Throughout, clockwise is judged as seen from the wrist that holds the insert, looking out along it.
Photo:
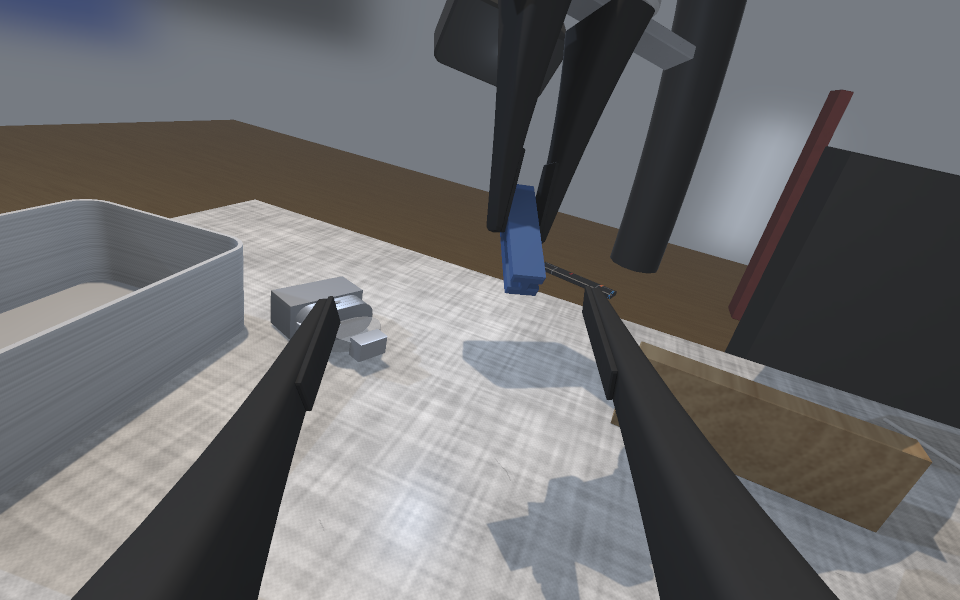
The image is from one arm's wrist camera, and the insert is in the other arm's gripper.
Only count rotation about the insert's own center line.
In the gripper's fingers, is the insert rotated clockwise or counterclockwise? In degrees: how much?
clockwise, 16°
